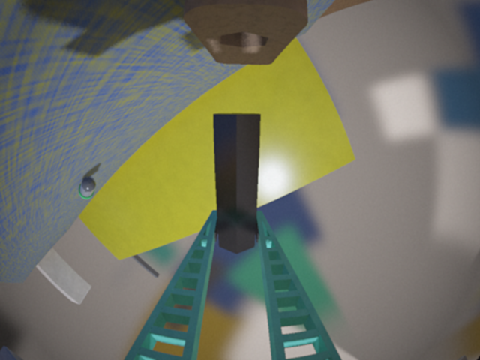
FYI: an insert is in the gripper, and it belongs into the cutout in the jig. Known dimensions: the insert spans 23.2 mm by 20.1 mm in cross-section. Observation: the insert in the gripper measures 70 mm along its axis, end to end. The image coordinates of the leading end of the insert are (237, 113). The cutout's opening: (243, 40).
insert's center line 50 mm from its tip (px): (236, 211)
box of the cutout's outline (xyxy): [217, 32, 268, 47]
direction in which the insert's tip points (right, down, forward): [0.00, -0.93, -0.36]
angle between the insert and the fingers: 91°
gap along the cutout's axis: 33.7 mm
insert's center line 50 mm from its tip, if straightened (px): (234, 209)
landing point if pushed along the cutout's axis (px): (238, 40)
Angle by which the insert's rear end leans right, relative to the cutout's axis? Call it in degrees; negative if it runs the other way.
+1
